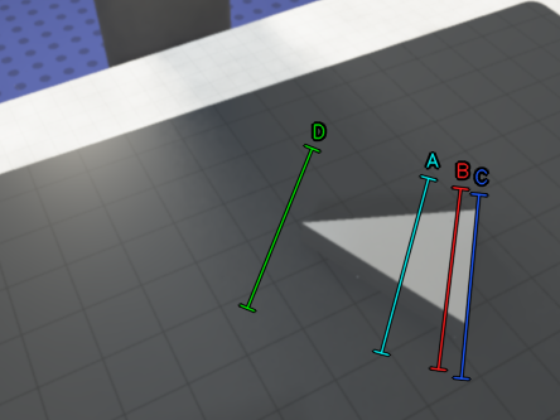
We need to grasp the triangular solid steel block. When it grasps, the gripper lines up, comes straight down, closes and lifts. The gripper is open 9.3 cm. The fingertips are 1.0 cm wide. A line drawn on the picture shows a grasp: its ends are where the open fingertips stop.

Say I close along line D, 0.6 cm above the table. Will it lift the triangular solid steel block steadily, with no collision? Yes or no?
No
